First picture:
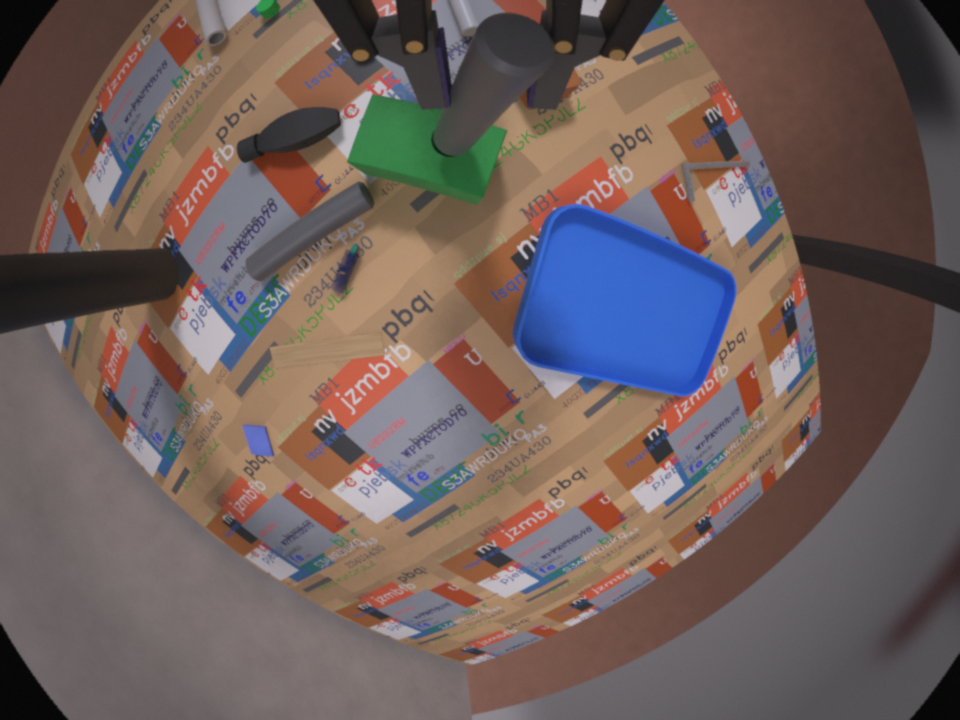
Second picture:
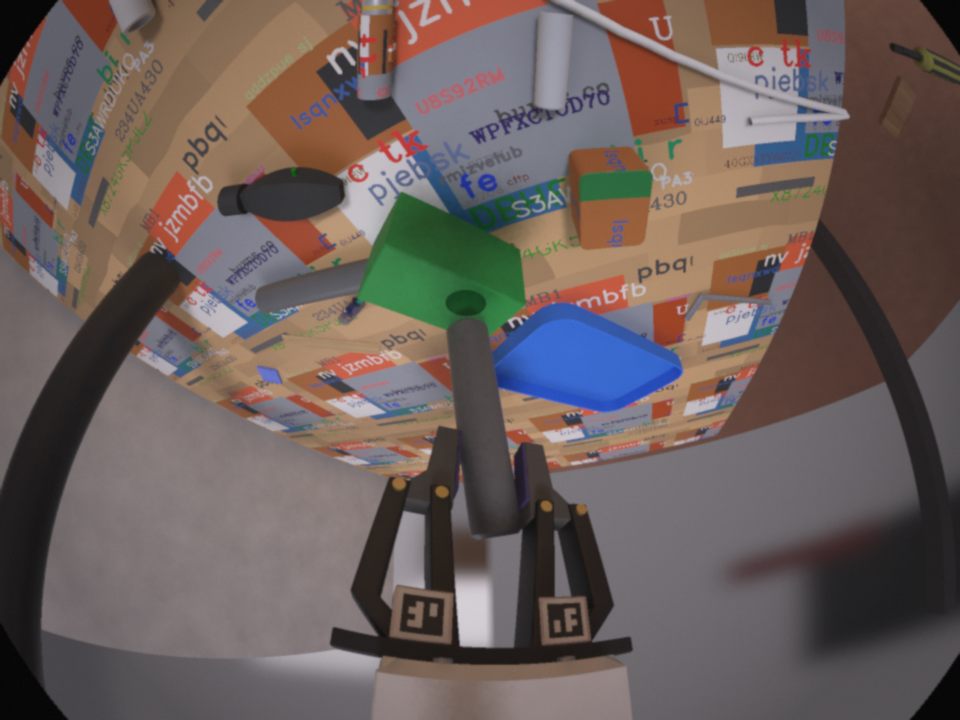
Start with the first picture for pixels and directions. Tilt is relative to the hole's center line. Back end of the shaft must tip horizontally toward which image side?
Left

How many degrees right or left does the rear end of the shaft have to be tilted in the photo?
8° left.

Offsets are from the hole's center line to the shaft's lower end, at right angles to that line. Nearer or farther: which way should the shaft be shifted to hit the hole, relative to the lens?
Farther

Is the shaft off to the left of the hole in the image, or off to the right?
It's off to the right.

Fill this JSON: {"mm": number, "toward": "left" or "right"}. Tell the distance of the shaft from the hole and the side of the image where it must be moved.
{"mm": 1.5, "toward": "left"}

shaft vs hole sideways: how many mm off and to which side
1.5 mm, right
